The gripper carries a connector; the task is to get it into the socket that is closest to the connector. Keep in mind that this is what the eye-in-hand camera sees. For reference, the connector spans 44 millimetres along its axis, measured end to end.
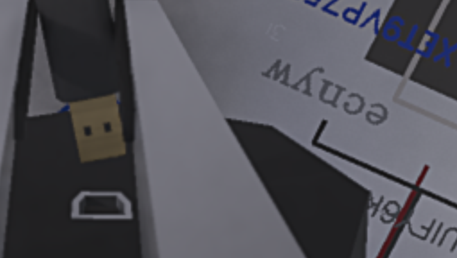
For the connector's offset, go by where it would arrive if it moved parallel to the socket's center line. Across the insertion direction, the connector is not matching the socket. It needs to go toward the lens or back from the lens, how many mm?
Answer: Back from the lens, 3.3 mm.

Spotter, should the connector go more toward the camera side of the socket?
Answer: No

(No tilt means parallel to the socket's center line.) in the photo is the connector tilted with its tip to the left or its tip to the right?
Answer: right

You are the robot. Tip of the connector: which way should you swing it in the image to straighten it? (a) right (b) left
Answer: b

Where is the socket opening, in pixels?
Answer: (101, 205)

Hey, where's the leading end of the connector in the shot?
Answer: (103, 150)

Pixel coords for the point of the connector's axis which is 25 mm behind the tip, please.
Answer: (76, 18)

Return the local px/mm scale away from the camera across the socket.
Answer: 2.6

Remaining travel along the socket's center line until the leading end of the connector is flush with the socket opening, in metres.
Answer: 0.0120 m

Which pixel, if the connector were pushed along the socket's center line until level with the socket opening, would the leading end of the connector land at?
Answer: (102, 213)
